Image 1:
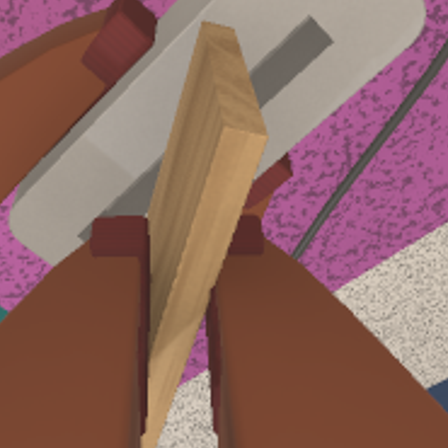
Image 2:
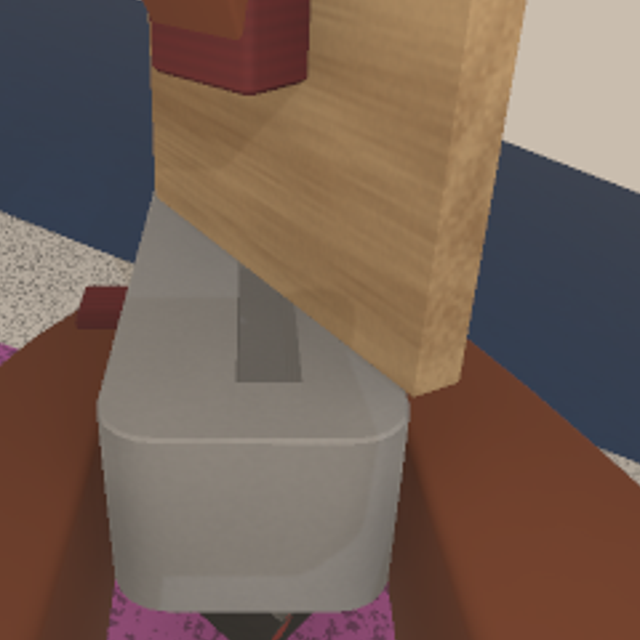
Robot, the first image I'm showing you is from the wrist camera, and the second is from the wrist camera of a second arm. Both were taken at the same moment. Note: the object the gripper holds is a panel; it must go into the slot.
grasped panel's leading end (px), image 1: x=172, y=178
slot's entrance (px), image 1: x=195, y=146
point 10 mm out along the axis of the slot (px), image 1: x=196, y=171
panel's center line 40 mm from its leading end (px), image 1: x=180, y=309
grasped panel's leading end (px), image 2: x=275, y=271
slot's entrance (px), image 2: x=264, y=251
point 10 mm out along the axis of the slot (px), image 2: x=265, y=177
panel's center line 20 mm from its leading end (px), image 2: x=282, y=103
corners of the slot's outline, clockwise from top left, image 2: x=240, y=172, x=281, y=172, x=302, y=382, x=236, y=381
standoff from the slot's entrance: 0.8 mm
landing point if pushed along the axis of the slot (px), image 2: x=275, y=277
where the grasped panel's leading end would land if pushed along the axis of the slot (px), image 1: x=172, y=176
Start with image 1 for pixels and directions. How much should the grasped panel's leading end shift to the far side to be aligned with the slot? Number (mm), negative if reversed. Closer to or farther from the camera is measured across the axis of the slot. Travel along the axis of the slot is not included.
-5.8
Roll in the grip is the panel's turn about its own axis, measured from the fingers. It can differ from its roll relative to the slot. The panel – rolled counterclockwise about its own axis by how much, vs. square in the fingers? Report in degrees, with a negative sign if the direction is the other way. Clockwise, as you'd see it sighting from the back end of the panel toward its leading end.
-15
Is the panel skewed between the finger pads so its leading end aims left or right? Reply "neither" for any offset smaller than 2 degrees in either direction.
neither
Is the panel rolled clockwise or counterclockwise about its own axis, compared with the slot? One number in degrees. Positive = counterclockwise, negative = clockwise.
29
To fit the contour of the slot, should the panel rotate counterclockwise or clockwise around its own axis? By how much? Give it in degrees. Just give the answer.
clockwise, 29 degrees
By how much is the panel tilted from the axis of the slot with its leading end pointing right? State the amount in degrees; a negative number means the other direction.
-1
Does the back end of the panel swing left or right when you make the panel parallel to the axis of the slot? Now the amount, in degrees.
left, 1 degree
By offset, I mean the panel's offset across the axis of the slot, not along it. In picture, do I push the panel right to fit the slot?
Yes
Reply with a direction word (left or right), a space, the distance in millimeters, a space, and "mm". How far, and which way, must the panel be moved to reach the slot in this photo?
right 4.4 mm
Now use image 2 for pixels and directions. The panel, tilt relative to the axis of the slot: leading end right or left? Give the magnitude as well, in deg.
left, 1 degree
